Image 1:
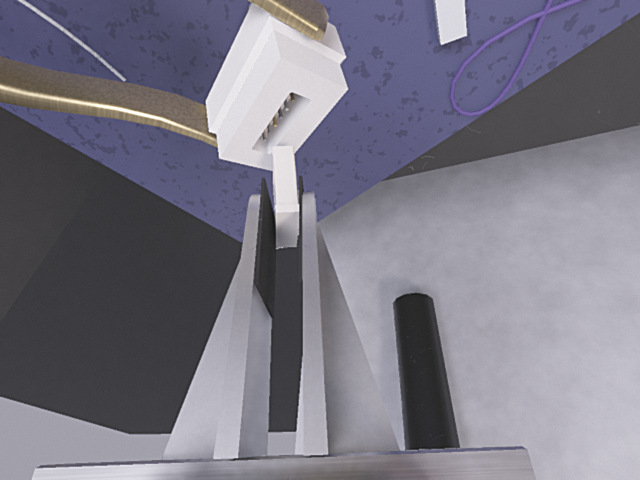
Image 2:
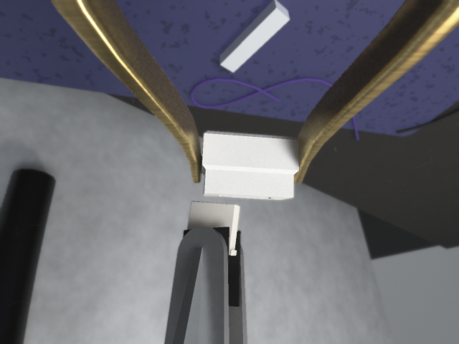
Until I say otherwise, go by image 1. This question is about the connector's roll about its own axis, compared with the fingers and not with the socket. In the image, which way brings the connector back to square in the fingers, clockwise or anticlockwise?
anticlockwise
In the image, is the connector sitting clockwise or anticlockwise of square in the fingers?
clockwise
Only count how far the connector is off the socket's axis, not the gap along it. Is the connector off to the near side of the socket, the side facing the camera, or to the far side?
far
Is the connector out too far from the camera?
Yes
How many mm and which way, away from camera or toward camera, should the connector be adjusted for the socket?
14 mm toward the camera.
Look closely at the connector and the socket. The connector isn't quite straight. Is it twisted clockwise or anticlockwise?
anticlockwise
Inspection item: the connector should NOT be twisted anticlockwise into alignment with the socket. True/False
True
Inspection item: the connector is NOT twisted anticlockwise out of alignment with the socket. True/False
False
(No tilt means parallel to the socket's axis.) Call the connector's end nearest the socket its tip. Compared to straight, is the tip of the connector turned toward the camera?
Yes
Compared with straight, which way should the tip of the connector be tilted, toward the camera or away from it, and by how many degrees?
Away from the camera, 2°
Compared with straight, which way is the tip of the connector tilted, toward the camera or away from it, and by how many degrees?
Toward the camera, 2°
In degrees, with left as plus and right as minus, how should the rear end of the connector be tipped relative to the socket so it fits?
-6°
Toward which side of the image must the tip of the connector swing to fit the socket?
Left
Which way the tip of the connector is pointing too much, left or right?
It points too much to the right.
